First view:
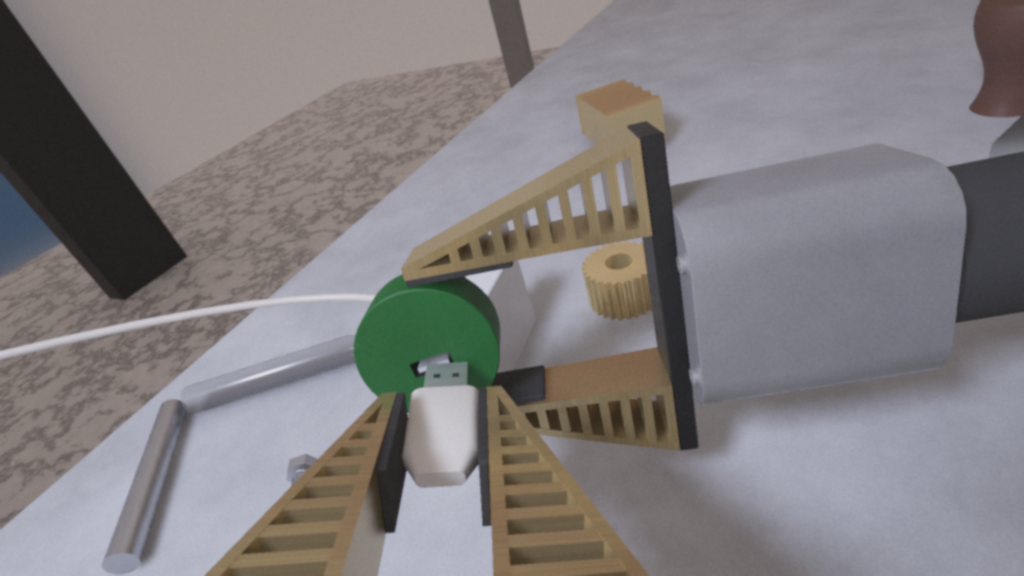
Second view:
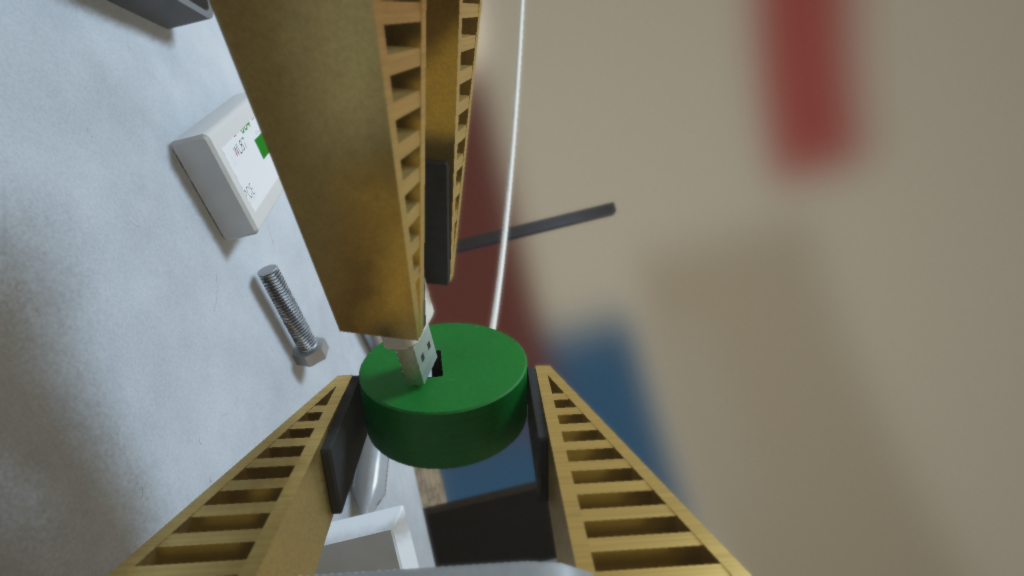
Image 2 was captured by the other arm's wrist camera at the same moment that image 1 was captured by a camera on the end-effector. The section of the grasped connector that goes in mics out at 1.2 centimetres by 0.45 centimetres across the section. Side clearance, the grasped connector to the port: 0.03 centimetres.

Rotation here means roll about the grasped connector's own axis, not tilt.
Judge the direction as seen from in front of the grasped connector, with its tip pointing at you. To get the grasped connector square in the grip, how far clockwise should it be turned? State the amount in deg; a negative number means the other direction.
0

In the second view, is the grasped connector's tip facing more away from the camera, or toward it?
Away

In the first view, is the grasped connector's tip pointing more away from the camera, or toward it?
Away
